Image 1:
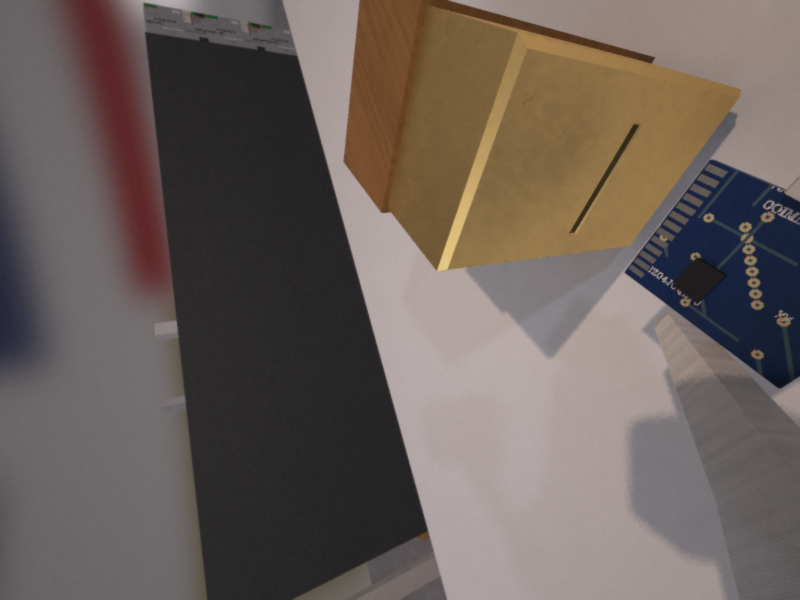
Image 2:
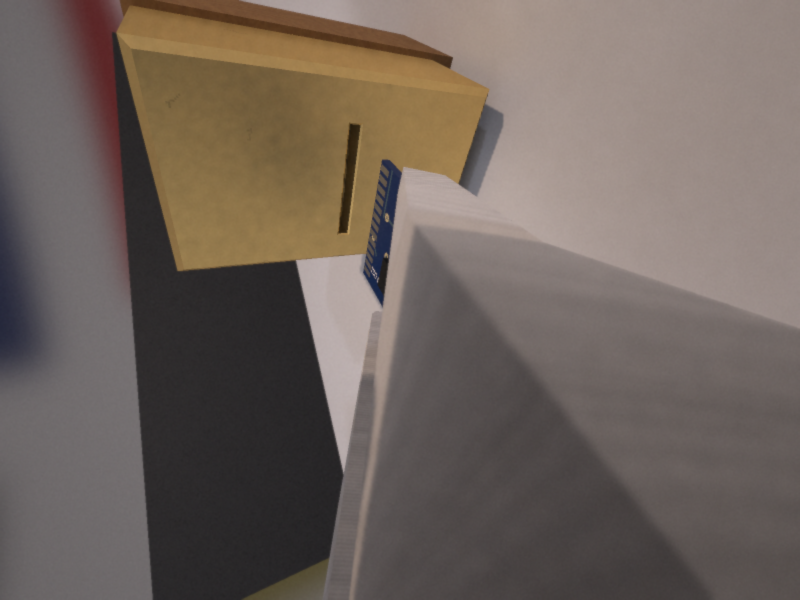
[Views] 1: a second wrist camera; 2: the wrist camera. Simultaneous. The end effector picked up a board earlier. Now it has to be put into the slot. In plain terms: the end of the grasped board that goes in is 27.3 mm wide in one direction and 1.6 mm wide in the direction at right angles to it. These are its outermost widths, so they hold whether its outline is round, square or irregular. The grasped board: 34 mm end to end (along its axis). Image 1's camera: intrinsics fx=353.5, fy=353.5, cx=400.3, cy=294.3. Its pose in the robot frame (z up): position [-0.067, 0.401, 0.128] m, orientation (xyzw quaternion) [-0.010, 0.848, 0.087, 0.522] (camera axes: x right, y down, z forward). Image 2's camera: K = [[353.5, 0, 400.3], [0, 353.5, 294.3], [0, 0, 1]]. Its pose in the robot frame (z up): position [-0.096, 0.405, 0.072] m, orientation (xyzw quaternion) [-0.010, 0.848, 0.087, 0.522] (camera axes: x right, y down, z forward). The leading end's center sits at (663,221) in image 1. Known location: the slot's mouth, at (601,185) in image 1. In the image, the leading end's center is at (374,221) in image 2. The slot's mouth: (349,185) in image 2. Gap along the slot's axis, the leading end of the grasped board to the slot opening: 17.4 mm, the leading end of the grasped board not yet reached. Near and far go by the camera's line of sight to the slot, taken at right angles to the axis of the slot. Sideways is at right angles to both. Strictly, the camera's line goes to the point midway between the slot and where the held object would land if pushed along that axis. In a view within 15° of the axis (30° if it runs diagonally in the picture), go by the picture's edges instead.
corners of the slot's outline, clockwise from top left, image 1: (634,124), (641,125), (575,233), (569,234)
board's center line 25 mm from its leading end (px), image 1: (793,298)
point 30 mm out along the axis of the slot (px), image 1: (721,256)
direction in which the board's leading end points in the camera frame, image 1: [-0.41, -0.65, 0.64]
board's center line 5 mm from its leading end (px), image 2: (383,234)
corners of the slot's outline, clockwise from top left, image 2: (350,124), (361,125), (347,233), (338,234)
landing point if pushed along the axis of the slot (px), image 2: (348,184)
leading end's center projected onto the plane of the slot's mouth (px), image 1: (601,184)
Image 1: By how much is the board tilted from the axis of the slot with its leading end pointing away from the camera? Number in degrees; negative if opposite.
+0.3
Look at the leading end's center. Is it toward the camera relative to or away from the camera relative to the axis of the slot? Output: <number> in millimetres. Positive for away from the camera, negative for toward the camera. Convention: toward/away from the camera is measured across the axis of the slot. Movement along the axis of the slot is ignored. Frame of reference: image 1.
-0.1
